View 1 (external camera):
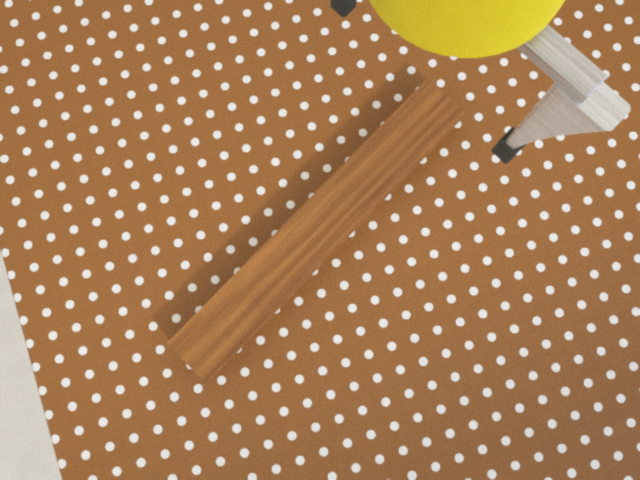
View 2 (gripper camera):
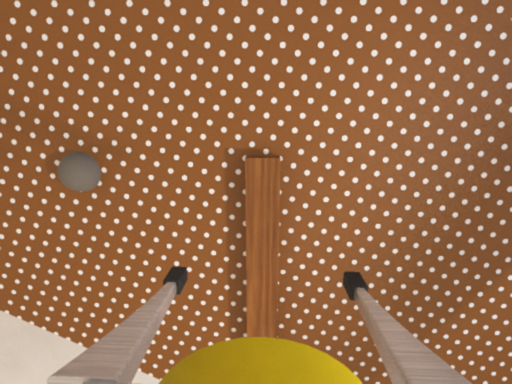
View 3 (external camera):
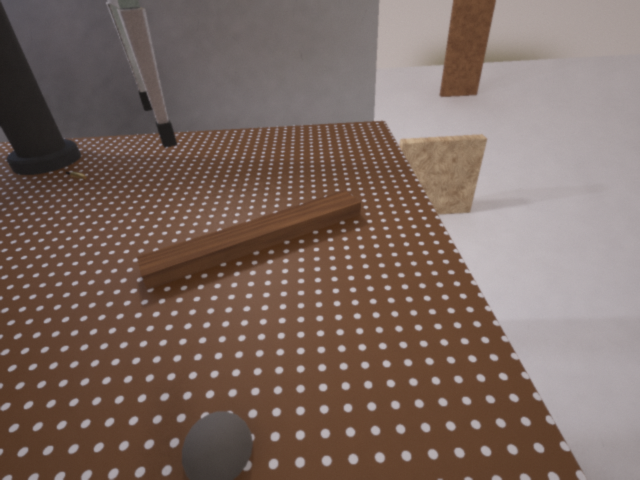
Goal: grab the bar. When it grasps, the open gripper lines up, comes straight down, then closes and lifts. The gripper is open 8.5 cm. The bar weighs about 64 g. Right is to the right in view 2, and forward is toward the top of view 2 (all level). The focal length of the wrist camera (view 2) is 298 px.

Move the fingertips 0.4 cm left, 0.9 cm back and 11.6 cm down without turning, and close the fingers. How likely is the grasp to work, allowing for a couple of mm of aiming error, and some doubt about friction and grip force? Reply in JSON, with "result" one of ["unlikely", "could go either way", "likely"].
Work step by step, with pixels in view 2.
Open fingertips: (216, 219) and (307, 221)
Their height above the table: 1.1 cm
Way in: clear.
The fingers overlap it by 0.5 cm from their tips.
Width at the pads: 3.0 cm
Once gripped, the pads press on it head-on.
Weight: about 64 g
Center of mass: (262, 268), 5.1 cm horizontally from the middle of where it's gripped
The pads can hold that.
Answer: {"result": "likely"}

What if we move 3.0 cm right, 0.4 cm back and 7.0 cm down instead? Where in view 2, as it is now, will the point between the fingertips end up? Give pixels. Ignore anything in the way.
(304, 234)

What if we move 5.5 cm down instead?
(265, 236)

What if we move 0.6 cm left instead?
(253, 275)
